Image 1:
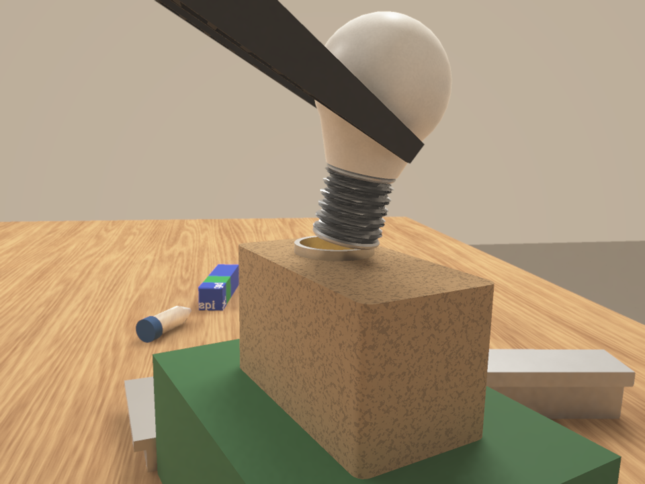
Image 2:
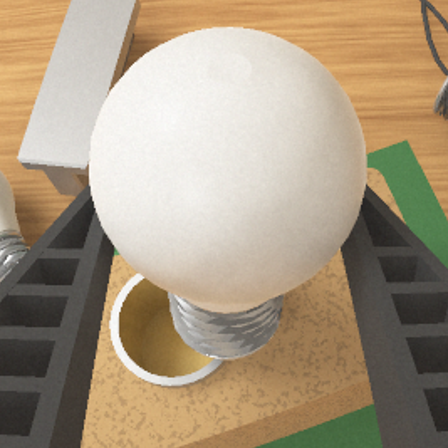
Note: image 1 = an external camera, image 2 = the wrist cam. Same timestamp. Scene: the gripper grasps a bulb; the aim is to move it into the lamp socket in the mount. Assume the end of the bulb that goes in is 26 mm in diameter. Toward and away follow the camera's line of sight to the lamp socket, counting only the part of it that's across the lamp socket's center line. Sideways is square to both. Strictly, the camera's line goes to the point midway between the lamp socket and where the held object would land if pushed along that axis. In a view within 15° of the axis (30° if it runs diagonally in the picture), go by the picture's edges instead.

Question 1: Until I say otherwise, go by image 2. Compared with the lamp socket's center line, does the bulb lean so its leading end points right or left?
Left
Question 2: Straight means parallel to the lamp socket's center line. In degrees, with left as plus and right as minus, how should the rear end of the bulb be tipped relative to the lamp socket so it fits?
+10.6°
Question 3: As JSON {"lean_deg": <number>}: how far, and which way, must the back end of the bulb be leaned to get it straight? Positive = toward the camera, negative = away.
{"lean_deg": 5.9}
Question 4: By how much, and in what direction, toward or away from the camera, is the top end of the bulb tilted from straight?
5.9° away from the camera
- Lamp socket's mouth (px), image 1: (334,242)
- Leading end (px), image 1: (345,238)
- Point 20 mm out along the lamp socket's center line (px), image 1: (335,191)
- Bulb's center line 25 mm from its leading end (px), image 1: (361,171)
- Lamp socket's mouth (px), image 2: (172,321)
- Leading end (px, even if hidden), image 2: (226,311)
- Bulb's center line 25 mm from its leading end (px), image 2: (227,257)
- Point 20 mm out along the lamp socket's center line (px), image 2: (156,297)
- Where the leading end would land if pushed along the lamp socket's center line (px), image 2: (228,316)
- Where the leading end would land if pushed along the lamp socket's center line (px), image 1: (345,249)
